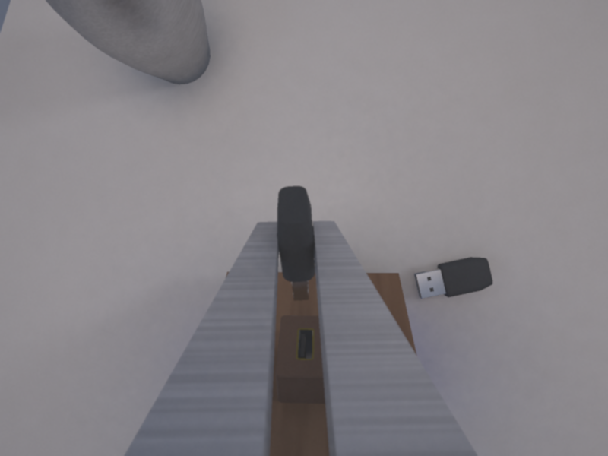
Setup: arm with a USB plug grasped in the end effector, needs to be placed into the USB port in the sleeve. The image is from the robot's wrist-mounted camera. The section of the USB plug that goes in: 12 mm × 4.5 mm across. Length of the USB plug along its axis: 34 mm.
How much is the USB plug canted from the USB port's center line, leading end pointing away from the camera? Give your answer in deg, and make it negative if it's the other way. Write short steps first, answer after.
If it were straight, the USB plug would be seen about 47° from end-on
It's seen about 35° from end-on
Its back end leans 47 - 35 = 12° closer to the camera, so its leading end points farther from the camera
Answer: 12
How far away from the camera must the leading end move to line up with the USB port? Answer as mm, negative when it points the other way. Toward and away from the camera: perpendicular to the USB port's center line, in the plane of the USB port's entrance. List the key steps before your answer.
Leading end at [300, 283], USB port at [305, 343]
Gap along the axis ≈ 29.1 mm
Pushed straight in, it lands at [303, 346]
Its miss has a component of 2.5 px closer to the camera
Scale that way ≈ 2.36 px/mm
Offset = 2.5 / 2.36 = 1.1 mm
Answer: 1.1
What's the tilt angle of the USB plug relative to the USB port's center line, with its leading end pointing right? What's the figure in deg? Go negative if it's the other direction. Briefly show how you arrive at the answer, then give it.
Leading end at [300, 283]
30 mm back along its center line: [294, 215]
If it were straight, that would be at [297, 199]
The difference has a component of 4.1 px left
At about 3.9 px/mm, that's 4.1 / 3.9 = 1.1 mm
Its back end leans asin(1.1 / 30) = 2° that way, so its leading end points right
Answer: 2
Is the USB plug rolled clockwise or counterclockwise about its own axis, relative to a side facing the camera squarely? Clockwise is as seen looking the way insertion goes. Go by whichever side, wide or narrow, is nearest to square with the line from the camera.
Clockwise
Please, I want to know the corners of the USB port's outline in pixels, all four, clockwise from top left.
[299, 329], [312, 329], [312, 358], [297, 358]
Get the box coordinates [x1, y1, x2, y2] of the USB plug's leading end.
[293, 267, 309, 301]
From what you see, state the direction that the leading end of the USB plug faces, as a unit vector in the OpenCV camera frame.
[0.06, 0.68, 0.73]
